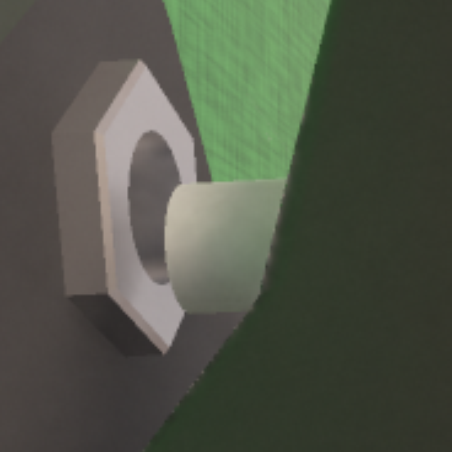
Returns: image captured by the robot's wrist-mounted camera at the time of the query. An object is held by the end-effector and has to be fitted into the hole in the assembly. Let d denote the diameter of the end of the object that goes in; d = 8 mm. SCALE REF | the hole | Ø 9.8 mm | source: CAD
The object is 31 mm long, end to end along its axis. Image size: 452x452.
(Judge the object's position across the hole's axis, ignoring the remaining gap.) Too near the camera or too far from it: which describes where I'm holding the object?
Too near the camera.
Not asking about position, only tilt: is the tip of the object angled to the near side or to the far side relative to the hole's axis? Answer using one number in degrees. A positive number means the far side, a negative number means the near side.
0
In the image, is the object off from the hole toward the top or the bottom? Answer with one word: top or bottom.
bottom
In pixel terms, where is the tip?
[188, 249]
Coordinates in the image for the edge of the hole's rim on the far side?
[184, 207]
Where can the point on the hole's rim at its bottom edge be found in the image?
[163, 284]
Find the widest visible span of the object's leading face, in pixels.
129
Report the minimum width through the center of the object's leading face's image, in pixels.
44
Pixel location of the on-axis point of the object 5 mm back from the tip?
[268, 244]
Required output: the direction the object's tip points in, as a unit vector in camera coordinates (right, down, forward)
[-1.00, 0.05, 0.07]
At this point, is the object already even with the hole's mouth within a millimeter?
no
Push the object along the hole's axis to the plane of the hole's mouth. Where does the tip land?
[146, 251]
